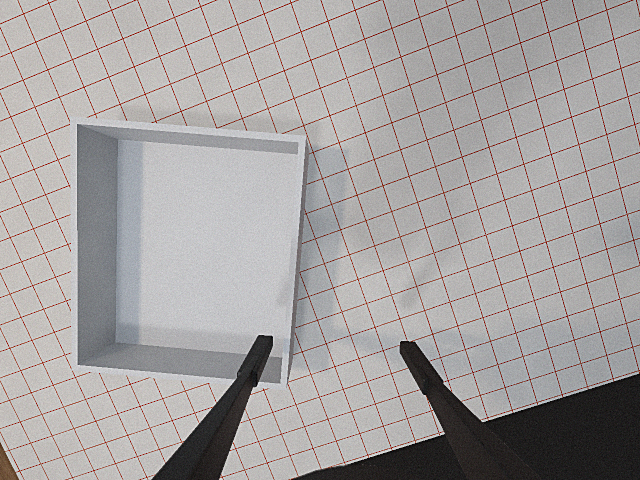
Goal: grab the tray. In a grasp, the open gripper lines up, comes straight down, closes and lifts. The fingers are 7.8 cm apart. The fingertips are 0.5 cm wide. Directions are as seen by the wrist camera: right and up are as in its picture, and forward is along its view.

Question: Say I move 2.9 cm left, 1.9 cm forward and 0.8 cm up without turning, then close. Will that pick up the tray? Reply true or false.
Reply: true
